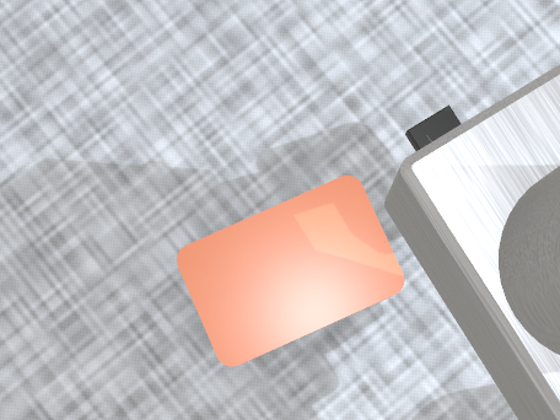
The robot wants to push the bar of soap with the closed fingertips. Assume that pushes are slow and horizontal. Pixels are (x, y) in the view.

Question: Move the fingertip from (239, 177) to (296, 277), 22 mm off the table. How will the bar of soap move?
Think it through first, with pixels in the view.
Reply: In the view, it goes mostly down.
The center of mass is at (291, 272).
The push's line passes through the center of mass.
Pushing down, through the center of mass, slides it with almost no turn.
Answer: It slides along with almost no turn.
